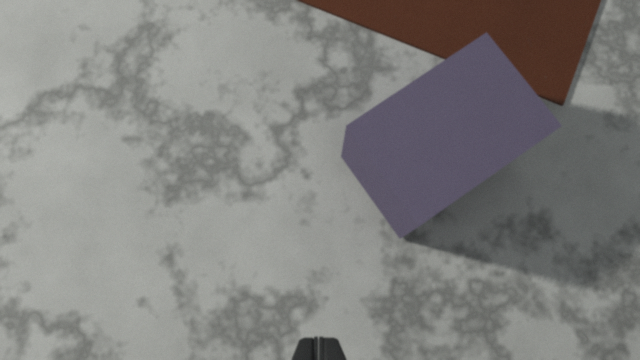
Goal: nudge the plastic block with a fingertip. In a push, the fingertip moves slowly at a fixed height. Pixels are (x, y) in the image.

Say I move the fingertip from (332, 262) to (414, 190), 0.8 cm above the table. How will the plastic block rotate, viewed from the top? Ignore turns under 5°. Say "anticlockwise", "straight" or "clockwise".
anticlockwise
